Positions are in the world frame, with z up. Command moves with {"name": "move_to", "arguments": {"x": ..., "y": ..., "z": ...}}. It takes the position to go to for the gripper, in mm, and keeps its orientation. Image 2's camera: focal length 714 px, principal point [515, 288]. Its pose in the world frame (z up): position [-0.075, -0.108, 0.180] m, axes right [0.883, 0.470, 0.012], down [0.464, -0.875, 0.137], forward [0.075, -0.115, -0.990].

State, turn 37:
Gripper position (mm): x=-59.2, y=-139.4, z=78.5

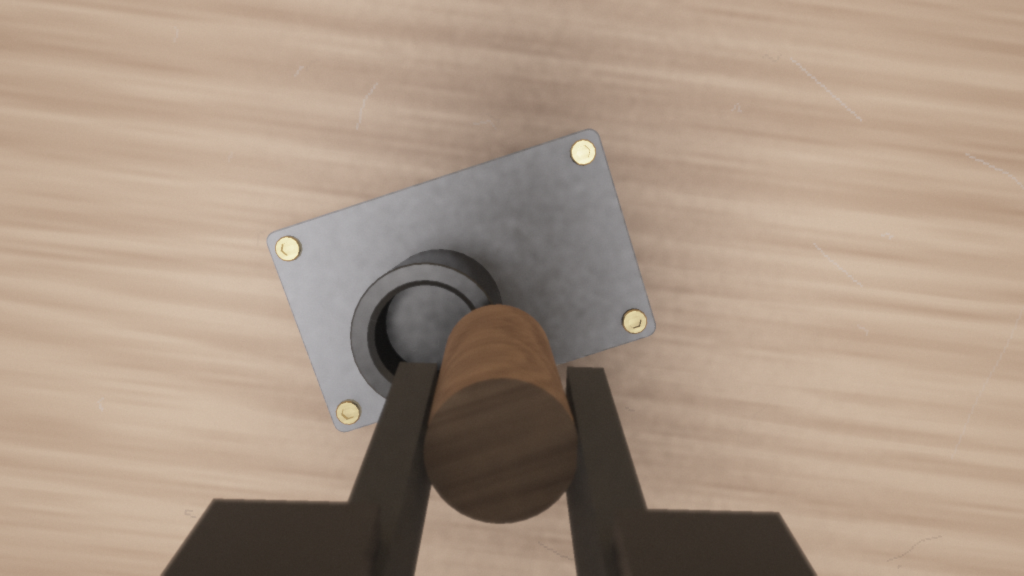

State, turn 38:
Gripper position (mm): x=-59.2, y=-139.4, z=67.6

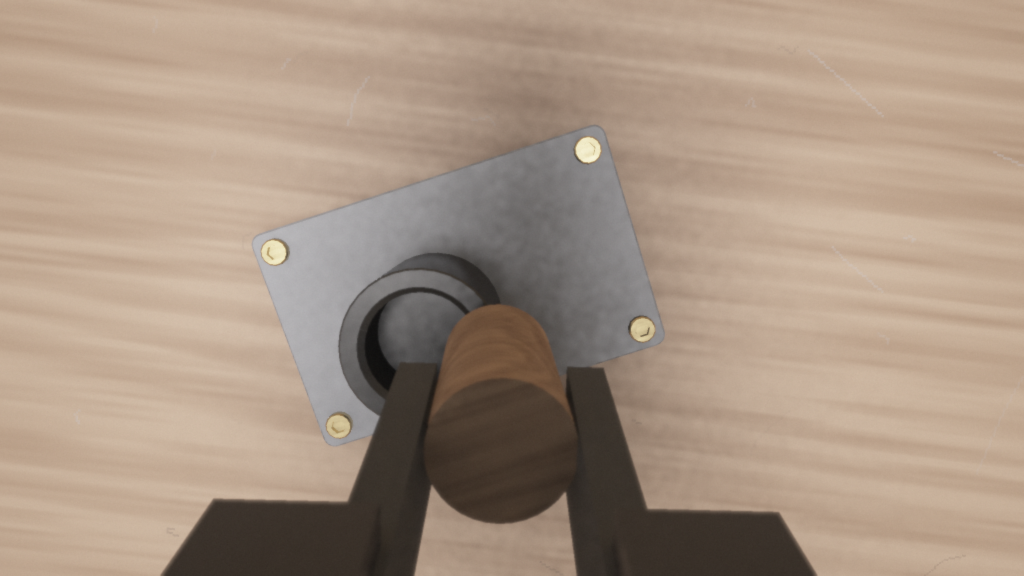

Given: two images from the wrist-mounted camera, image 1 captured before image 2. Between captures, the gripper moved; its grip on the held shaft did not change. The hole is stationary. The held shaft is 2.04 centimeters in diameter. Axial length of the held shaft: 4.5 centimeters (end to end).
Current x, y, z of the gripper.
x=-59.2, y=-139.4, z=67.6
